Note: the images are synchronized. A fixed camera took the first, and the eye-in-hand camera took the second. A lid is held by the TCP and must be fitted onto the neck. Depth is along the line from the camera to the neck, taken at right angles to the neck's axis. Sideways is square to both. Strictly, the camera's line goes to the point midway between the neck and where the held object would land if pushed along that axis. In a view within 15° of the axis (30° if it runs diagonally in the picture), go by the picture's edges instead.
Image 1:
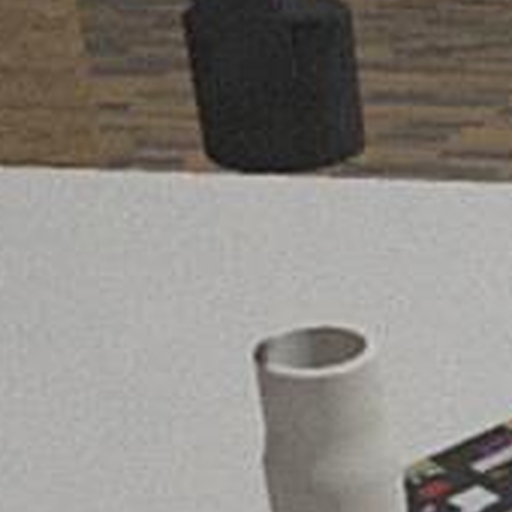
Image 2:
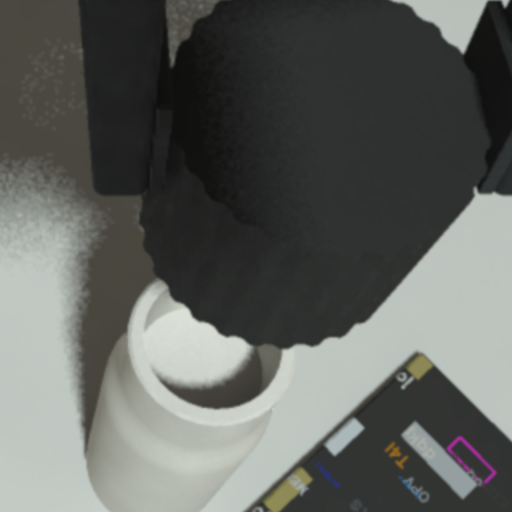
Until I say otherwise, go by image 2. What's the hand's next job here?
It's lined up and straight, so slide it straight on.
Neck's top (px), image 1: (315, 347)
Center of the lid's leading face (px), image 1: (286, 148)
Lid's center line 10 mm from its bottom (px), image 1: (279, 103)
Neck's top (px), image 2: (212, 339)
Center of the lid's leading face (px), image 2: (270, 221)
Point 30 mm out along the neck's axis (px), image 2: (245, 275)
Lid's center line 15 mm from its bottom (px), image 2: (297, 169)
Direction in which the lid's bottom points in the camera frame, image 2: [-0.04, 0.47, 0.88]
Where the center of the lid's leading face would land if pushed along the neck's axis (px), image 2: (212, 338)
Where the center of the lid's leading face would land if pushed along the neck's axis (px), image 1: (314, 347)
